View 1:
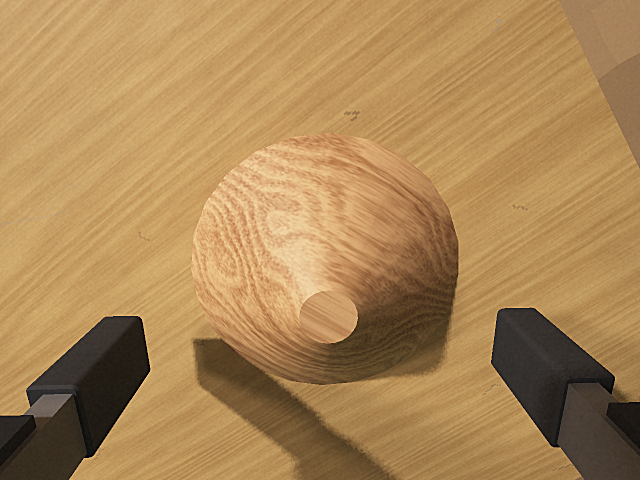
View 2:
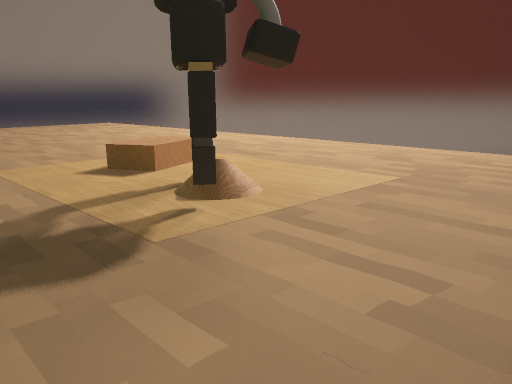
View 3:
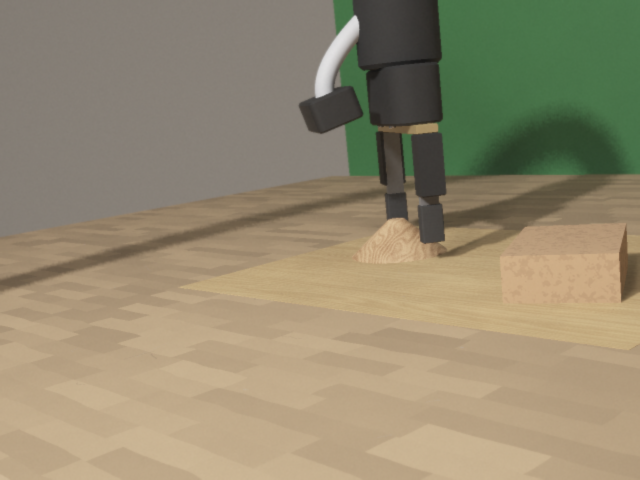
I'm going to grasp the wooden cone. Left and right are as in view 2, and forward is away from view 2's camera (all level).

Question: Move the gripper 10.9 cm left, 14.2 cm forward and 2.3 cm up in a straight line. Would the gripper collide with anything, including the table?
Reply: Yes
